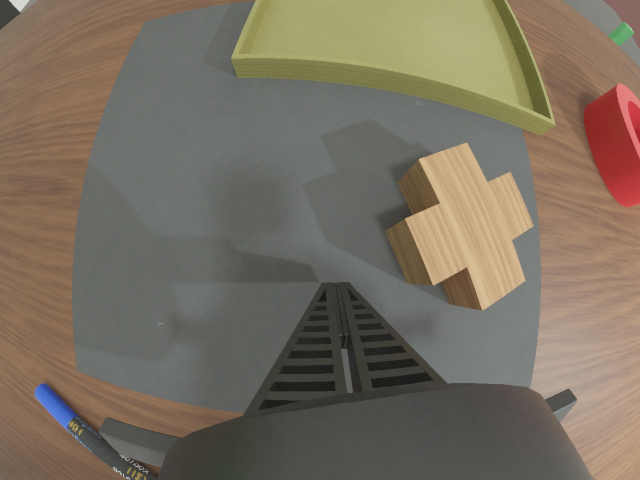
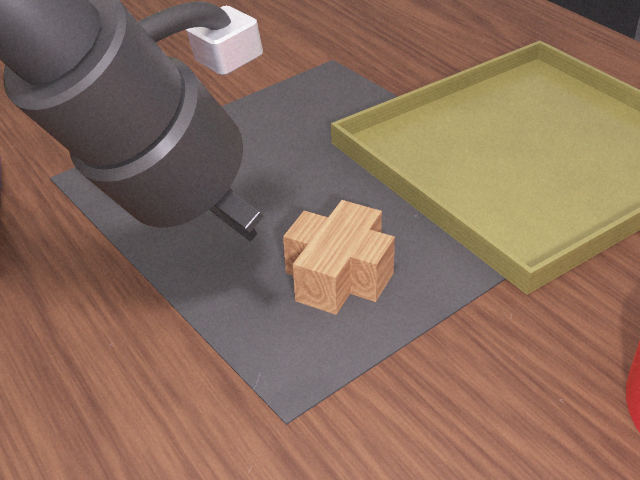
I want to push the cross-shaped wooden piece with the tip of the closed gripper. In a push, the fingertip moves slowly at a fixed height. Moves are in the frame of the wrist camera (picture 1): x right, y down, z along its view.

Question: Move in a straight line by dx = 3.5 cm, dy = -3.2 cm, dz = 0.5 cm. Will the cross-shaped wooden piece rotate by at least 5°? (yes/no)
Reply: yes

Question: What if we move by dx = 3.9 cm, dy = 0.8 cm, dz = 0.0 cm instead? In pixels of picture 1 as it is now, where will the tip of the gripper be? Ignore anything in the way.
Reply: (417, 303)
